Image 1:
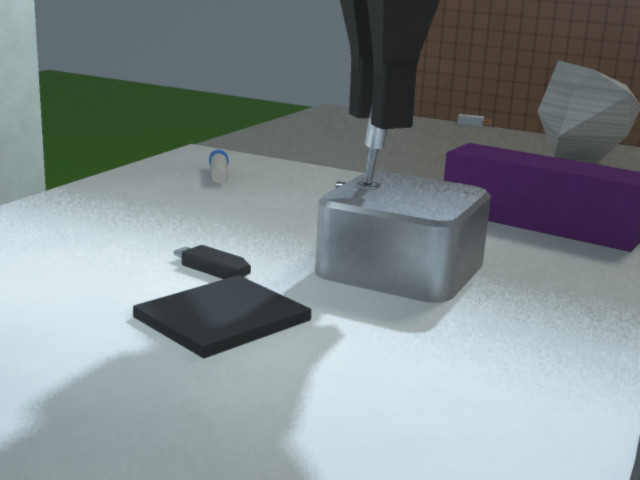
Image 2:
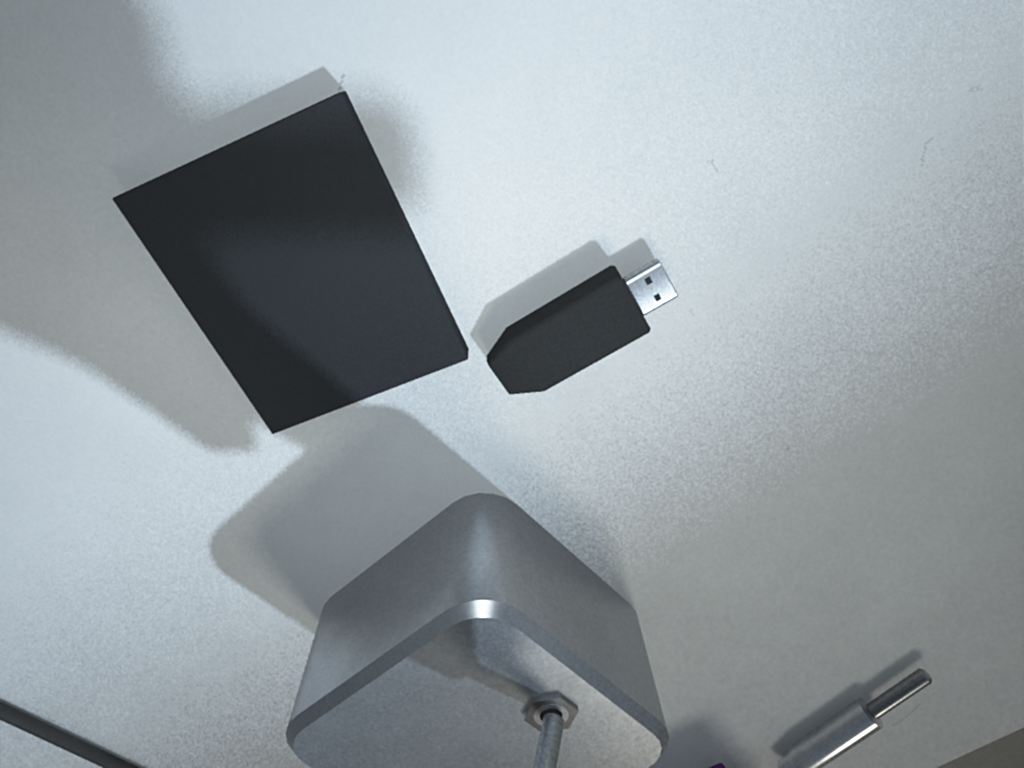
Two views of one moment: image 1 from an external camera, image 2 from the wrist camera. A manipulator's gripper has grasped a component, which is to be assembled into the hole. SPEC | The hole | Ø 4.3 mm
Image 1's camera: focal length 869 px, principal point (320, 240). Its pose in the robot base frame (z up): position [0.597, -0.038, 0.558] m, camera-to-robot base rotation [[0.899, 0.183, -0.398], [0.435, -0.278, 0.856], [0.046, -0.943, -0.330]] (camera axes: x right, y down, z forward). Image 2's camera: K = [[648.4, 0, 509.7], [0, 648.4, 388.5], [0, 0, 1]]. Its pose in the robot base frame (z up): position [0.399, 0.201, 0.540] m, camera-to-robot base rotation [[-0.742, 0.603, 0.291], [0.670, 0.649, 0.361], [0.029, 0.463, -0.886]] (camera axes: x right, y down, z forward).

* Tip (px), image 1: (367, 182)
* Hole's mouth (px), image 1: (368, 183)
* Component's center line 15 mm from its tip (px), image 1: (373, 150)
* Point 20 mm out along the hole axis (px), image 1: (371, 137)
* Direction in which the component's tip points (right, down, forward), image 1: [-0.13, 0.83, 0.54]
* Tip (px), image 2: (554, 717)
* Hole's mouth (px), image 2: (551, 715)
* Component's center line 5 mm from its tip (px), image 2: (549, 742)
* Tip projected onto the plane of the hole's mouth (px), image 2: (554, 715)
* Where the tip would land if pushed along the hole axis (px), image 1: (367, 183)
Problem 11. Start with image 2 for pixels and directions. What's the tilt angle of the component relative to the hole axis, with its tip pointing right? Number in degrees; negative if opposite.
15
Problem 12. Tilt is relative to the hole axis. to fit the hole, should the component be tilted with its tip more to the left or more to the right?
left
